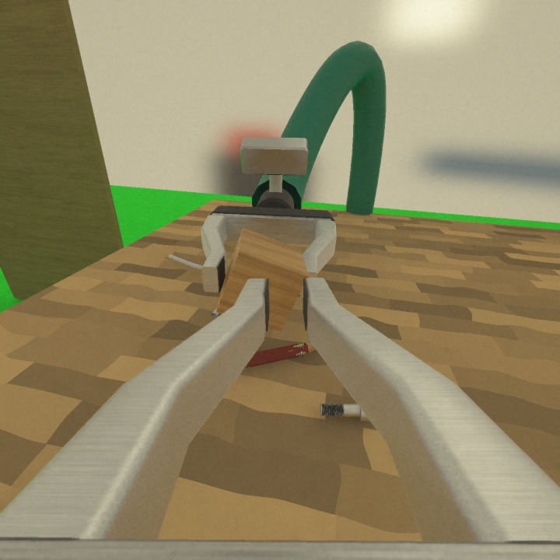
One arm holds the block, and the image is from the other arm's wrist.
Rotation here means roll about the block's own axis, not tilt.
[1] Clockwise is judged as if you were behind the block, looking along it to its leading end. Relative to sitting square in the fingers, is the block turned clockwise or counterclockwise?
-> Counterclockwise
